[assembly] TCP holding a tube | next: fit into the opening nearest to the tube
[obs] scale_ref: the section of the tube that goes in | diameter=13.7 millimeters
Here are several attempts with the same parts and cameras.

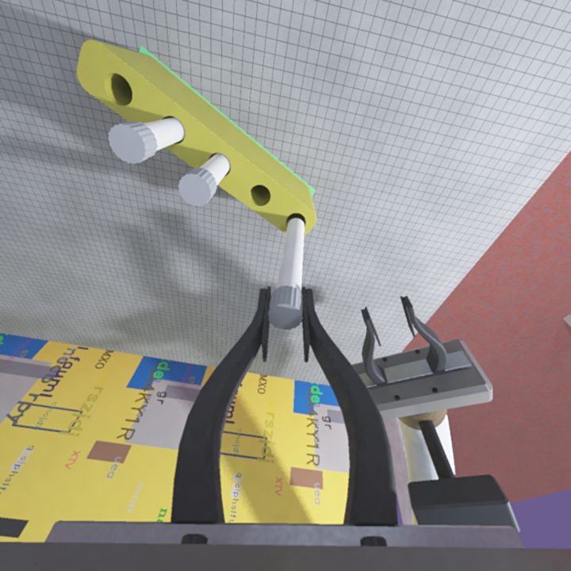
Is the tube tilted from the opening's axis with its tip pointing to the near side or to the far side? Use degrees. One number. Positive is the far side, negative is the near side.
1
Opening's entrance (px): (295, 222)
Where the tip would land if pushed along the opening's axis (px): (295, 225)
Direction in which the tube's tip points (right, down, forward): [0.08, -0.58, 0.81]
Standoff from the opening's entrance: 0.06 cm

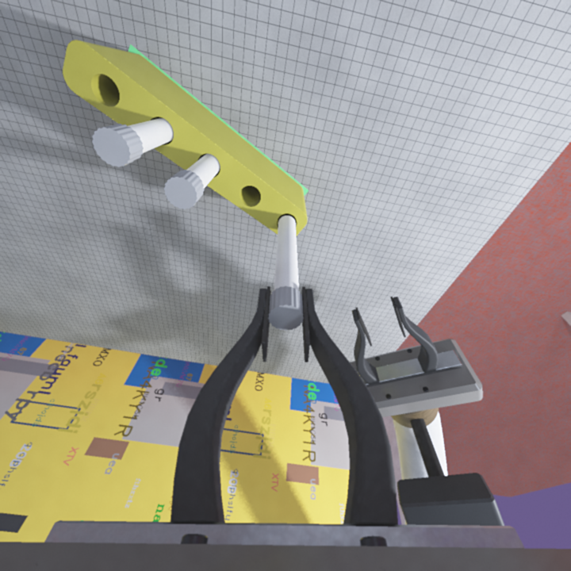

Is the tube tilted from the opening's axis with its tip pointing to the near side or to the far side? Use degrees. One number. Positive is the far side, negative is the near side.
0
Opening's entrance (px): (286, 223)
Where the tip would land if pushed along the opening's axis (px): (286, 223)
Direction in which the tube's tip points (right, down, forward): [0.01, -0.61, 0.80]
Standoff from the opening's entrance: 0.01 cm
